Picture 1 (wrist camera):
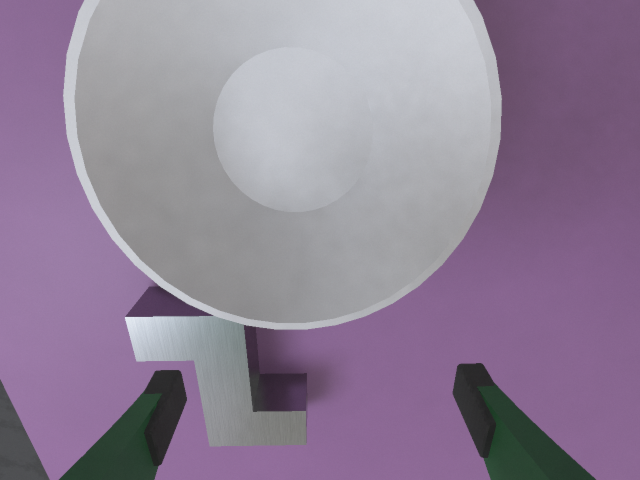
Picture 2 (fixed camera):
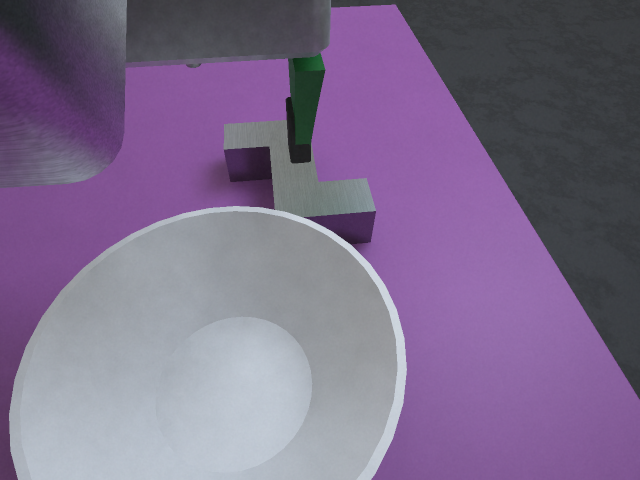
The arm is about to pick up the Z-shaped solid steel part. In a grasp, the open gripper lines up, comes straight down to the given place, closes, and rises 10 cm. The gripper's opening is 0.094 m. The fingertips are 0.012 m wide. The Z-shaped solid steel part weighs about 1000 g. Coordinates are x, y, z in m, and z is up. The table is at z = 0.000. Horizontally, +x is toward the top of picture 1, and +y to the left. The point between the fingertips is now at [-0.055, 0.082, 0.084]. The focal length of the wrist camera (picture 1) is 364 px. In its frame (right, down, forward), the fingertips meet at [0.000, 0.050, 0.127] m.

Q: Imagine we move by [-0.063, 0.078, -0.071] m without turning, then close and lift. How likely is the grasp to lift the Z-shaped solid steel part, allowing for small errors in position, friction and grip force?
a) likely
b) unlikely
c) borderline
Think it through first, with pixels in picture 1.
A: Open fingertips: [106, 375] and [265, 371]
Their height above the table: 0.014 m
Way in: clear.
The fingers overlap it by 0.015 m from their tips.
Width at the pads: 0.027 m
Once gripped, the pads press on it head-on.
Weight: about 1000 g
Center of mass: [230, 367], 0.004 m horizontally from the middle of where it's gripped
The pads can hold that.
Answer: a

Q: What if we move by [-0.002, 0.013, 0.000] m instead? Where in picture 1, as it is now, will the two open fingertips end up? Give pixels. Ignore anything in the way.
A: [149, 389] and [418, 383]

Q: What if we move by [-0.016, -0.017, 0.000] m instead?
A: [238, 418] and [493, 412]

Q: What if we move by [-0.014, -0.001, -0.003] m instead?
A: [196, 408] and [449, 402]

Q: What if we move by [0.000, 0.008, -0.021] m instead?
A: [182, 345] and [416, 340]

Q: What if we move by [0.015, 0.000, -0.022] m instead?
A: [198, 312] and [439, 307]

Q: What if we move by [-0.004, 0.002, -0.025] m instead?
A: [200, 347] and [427, 342]
